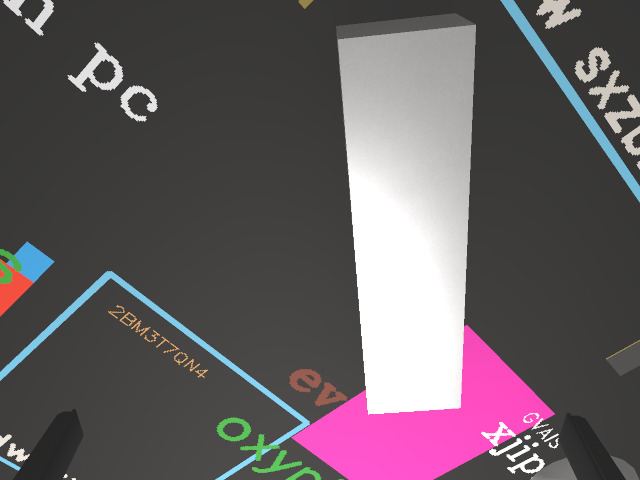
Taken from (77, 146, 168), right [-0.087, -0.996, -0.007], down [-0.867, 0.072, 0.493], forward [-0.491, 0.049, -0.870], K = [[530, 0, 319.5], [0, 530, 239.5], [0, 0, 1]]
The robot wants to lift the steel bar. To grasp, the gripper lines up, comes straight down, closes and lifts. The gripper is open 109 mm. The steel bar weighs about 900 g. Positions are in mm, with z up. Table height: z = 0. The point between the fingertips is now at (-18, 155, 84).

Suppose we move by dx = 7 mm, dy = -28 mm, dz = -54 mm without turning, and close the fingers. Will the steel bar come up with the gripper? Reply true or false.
false
